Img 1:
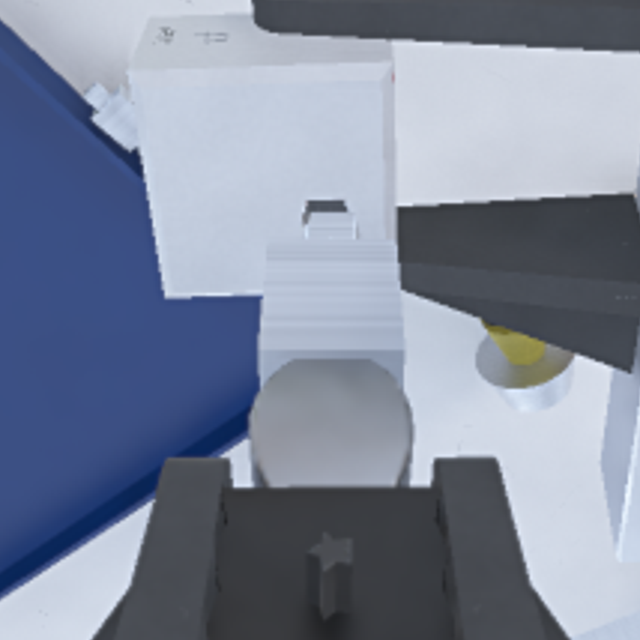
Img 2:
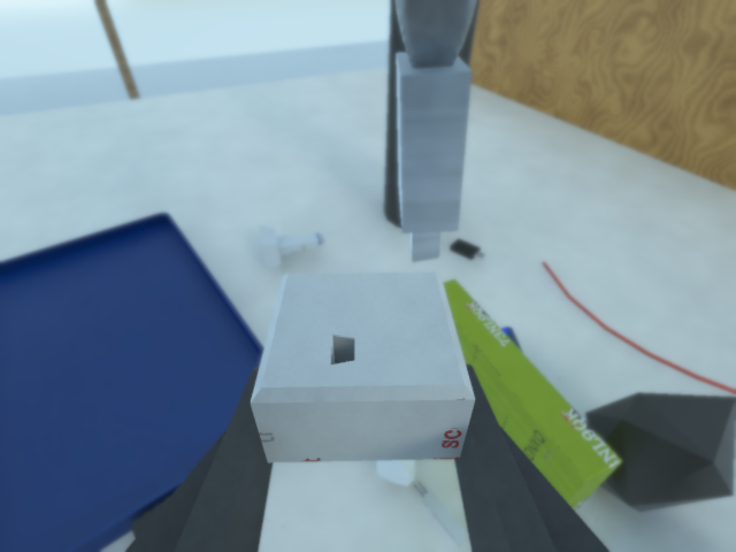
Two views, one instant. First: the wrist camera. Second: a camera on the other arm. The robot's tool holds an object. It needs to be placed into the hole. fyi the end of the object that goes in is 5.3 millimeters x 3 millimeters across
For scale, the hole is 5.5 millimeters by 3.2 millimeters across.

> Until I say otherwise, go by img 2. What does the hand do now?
Swing the object's rear end 3.6 degrees right, pivoting on its tip. Twist it 2.9 degrees counterclockwise, as seen from its rear end. Shift the object 9.8 mm left and 0.6 mm away from the camera. Then push it straight in.
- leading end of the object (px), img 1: (332, 224)
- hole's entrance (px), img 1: (325, 213)
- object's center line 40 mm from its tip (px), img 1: (331, 631)
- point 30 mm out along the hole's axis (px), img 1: (322, 403)
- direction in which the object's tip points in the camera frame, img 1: [-0.03, -0.59, 0.81]
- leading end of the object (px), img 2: (424, 249)
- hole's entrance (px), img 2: (343, 348)
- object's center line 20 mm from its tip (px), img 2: (429, 46)
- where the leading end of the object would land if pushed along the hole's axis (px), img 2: (413, 354)
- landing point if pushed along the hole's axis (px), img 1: (332, 133)
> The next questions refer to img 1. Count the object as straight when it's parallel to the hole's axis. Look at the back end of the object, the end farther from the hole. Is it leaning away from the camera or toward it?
Away
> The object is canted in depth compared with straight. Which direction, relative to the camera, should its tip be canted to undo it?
Away from the camera
